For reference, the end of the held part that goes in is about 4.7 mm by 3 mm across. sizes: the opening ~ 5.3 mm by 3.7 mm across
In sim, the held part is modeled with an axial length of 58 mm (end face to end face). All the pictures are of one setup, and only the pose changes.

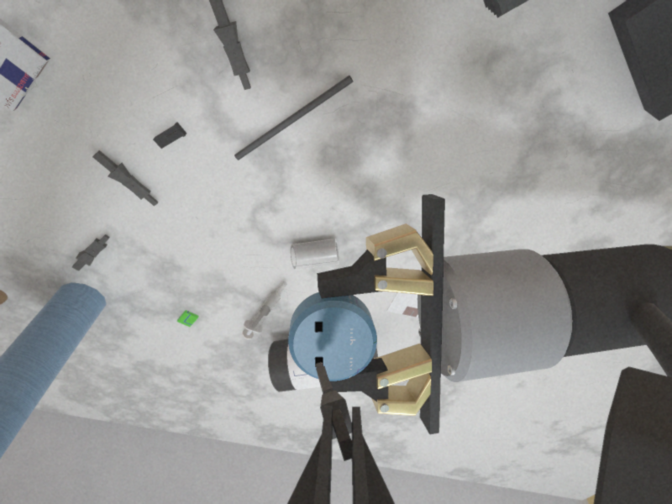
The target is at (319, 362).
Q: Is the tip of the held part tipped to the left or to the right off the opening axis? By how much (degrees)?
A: 7.6° left

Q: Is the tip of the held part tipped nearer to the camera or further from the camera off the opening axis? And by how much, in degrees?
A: 5.2° further

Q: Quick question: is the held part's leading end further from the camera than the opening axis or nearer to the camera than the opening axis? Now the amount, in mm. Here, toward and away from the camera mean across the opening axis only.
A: 3.1 mm nearer

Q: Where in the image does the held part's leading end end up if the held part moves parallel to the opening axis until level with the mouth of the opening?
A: (319, 356)

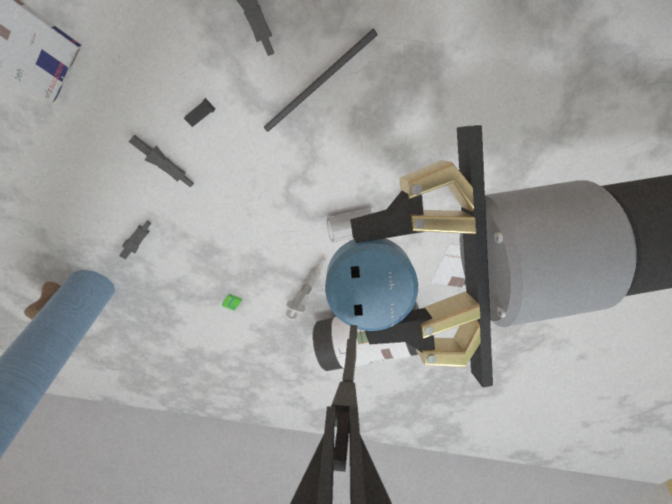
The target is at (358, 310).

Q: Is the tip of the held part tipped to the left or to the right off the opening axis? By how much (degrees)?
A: 6.8° right

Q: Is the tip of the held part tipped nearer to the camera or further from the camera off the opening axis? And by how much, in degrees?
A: 21.6° nearer

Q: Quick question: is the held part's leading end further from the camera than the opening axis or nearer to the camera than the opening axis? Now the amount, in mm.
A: 3.5 mm further

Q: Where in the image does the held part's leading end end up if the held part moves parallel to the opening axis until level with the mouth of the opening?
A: (353, 317)

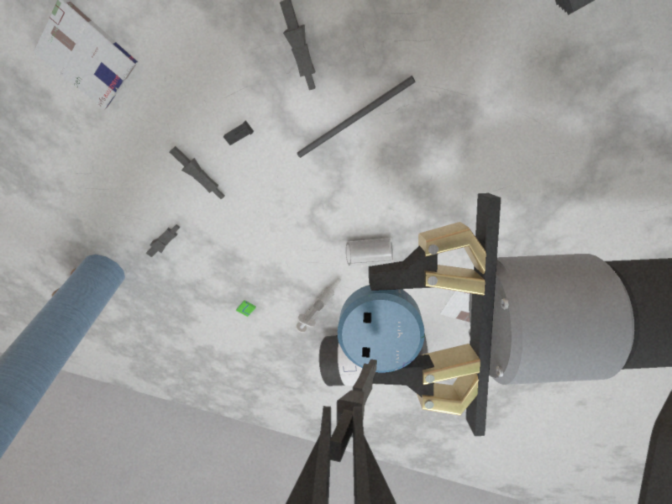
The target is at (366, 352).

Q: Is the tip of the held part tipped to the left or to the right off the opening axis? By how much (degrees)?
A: 11.9° right

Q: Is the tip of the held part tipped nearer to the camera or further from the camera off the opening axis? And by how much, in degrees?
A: 1.8° further

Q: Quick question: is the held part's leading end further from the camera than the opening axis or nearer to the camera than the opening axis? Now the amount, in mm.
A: 3.8 mm nearer

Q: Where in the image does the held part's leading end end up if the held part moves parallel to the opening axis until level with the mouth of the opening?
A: (373, 345)

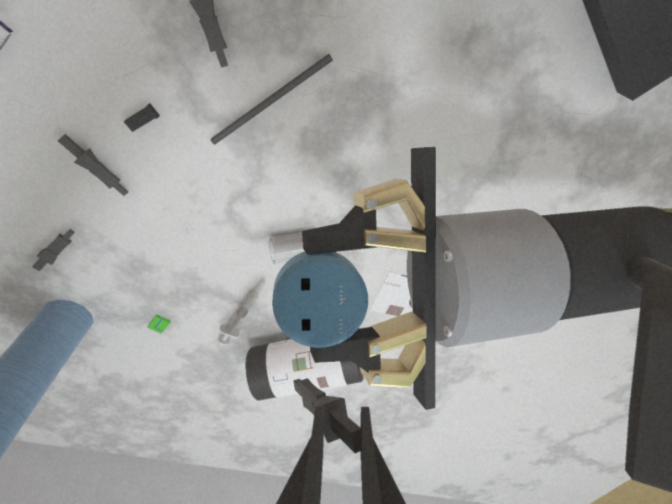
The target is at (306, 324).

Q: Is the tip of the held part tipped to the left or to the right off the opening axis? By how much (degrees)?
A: 18.3° left

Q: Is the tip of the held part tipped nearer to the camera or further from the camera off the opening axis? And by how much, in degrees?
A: 8.6° further

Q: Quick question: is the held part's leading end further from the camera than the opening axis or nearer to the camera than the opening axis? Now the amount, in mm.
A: 26.3 mm further

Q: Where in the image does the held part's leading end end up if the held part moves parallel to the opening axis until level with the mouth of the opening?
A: (296, 382)

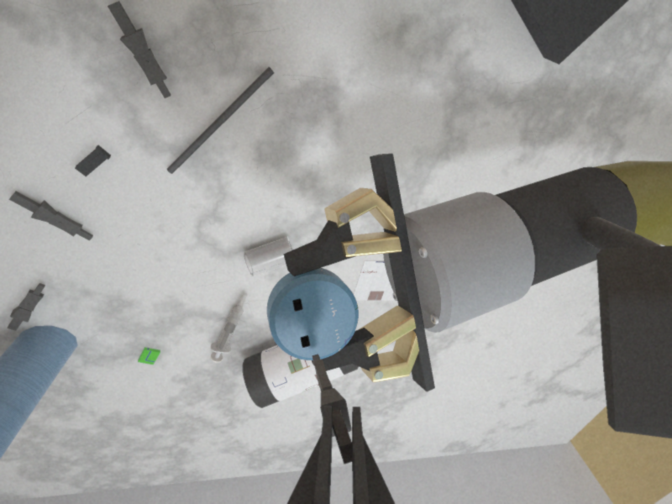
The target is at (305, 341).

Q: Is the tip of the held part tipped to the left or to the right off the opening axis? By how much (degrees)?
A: 2.2° right

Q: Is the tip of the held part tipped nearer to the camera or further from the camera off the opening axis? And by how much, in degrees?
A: 3.3° nearer

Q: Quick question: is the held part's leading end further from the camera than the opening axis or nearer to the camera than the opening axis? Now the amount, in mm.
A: 5.8 mm further

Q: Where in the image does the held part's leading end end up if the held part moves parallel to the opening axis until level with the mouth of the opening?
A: (312, 351)
